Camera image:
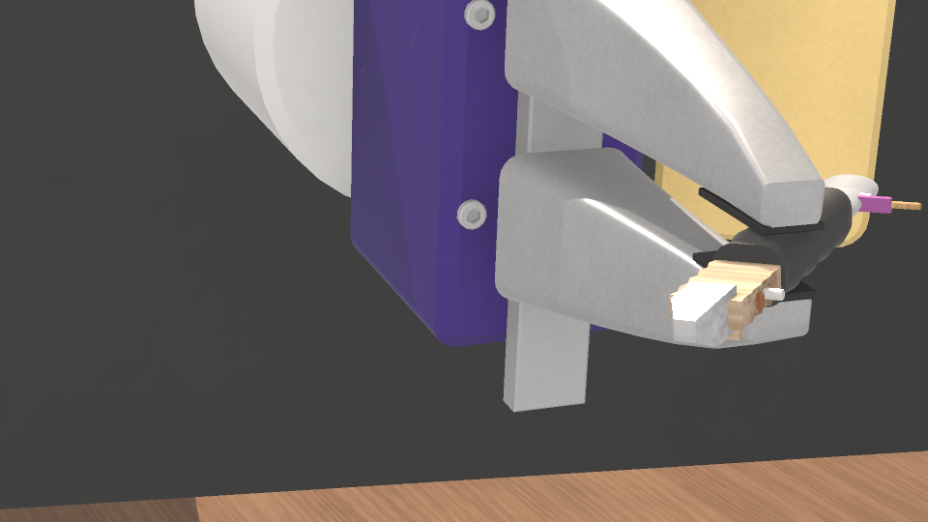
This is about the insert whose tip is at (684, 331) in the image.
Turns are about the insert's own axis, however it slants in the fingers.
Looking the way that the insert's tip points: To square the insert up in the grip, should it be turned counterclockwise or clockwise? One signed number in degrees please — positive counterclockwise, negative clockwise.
+7

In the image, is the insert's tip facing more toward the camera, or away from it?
toward

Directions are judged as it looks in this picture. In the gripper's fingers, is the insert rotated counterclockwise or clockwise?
counterclockwise
